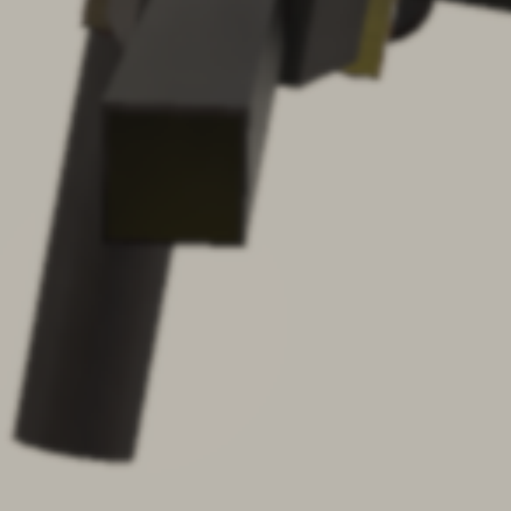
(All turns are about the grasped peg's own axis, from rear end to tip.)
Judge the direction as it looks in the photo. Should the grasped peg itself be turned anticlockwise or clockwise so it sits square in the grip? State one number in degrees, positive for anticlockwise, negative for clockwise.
-8
